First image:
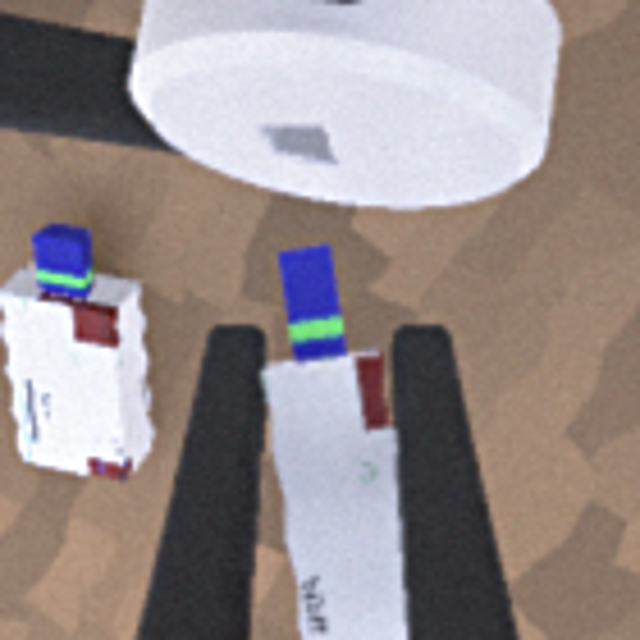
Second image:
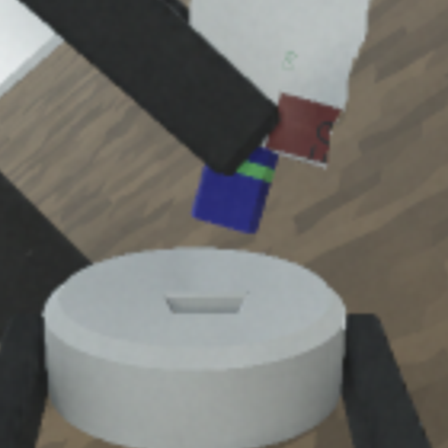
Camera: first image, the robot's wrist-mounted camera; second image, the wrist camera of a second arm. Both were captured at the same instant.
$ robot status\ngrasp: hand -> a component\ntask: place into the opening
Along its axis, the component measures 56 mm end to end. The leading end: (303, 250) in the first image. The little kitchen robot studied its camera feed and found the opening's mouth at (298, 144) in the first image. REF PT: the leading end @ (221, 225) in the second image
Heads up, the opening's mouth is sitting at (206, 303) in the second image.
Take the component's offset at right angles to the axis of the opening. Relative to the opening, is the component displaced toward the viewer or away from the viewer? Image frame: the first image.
Away from the viewer
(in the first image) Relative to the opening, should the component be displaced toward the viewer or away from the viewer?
Toward the viewer
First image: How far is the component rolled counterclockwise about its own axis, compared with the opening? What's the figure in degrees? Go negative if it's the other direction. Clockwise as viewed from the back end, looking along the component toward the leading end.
-8
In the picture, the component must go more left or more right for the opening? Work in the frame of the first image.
More left
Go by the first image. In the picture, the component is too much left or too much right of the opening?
Too much right
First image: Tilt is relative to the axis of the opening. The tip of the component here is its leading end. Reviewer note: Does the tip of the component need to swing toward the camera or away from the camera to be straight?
The tip needs to swing 13° away from the camera.
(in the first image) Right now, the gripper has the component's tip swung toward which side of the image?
Left
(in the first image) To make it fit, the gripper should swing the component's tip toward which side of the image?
Right
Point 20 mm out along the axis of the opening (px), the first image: (271, 307)
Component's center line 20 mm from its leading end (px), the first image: (329, 417)
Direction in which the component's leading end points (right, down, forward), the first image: [-0.15, -0.99, -0.04]
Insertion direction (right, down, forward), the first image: [0.14, -0.97, 0.20]
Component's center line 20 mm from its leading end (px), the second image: (257, 99)
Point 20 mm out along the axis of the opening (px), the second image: (206, 179)
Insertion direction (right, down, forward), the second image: [0.00, 0.92, 0.40]
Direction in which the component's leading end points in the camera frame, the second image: [-0.27, 0.95, 0.13]
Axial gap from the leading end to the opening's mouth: 12.0 mm
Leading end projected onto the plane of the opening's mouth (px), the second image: (221, 297)
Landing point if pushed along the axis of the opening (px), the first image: (319, 153)
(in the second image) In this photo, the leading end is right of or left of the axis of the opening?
Right
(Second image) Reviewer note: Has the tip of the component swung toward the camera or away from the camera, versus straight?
The tip has swung 16° toward the camera.
